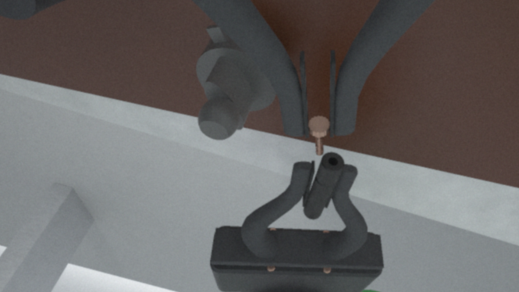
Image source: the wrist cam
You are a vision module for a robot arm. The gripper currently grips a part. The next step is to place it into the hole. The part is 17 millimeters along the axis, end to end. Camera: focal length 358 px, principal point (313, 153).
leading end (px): (319, 152)
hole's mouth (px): (333, 161)
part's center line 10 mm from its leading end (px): (319, 136)
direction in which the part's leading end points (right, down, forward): [0.03, 0.56, 0.83]
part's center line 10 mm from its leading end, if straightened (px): (325, 136)
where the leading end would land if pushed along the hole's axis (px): (319, 153)

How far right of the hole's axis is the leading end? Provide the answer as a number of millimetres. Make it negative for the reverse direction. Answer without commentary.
-6

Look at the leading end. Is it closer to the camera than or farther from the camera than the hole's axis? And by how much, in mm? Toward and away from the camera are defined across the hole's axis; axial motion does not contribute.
1 mm farther

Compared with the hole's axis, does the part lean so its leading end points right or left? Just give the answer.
right

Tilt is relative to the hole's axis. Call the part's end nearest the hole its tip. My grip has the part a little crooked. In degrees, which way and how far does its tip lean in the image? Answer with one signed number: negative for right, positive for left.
-11°
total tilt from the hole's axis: 12°
